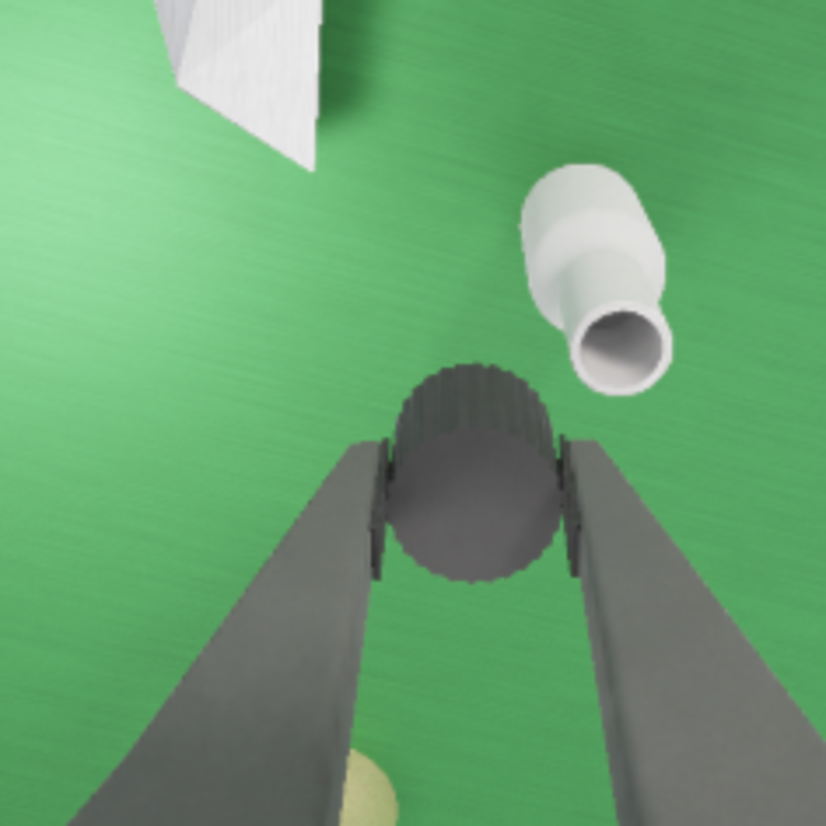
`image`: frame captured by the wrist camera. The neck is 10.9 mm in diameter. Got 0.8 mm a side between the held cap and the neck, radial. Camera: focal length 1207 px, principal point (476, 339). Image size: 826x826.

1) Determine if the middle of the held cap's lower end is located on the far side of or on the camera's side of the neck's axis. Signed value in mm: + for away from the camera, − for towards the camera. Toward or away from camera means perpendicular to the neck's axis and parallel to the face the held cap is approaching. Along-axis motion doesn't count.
3.7
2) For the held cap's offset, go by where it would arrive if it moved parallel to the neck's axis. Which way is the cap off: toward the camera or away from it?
Away from the camera, 3.7 mm.
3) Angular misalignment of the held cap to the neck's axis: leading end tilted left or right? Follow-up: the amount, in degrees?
left, 0.1°
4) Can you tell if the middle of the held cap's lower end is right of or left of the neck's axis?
left
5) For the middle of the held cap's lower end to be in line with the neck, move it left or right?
right
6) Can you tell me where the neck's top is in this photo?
(621, 349)
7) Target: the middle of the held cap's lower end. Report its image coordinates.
(473, 435)
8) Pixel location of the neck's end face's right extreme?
(672, 341)
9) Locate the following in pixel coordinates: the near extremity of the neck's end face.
(615, 302)
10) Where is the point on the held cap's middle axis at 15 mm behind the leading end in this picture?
(474, 507)
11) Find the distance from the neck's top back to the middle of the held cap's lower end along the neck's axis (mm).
7.6 mm
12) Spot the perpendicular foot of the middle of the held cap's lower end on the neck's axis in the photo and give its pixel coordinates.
(630, 378)
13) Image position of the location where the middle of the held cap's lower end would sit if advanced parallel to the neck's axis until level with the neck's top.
(473, 404)
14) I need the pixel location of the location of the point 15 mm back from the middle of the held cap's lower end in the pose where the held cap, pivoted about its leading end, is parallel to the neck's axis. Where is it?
(474, 508)
